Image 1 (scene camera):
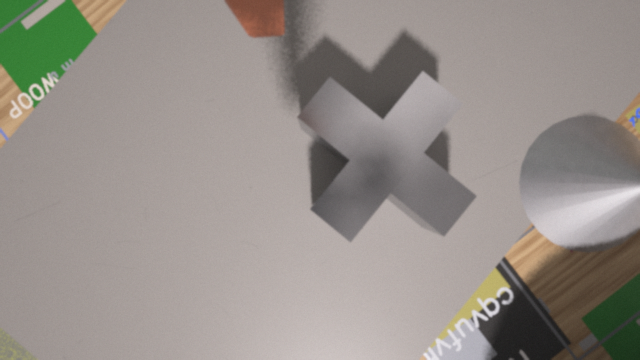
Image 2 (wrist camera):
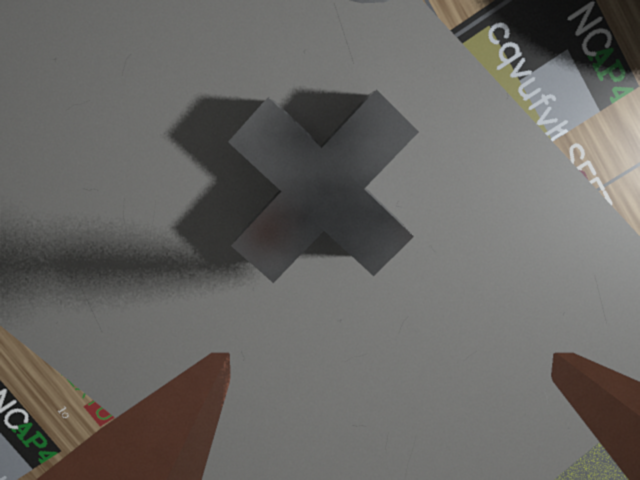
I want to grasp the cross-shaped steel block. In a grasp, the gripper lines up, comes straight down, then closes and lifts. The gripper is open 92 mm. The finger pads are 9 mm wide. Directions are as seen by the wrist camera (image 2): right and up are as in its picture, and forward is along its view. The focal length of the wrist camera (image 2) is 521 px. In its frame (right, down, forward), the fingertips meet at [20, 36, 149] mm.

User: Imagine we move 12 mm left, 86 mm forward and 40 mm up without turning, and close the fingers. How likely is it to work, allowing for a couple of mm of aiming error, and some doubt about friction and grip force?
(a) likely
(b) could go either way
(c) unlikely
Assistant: b

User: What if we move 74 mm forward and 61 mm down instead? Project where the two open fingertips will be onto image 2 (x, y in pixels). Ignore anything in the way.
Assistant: [259, 467] and [474, 466]

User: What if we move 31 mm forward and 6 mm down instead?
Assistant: [245, 360] and [511, 360]

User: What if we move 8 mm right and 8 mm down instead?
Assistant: [257, 394] and [578, 394]

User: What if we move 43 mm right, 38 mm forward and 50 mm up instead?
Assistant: [368, 200] and [623, 200]
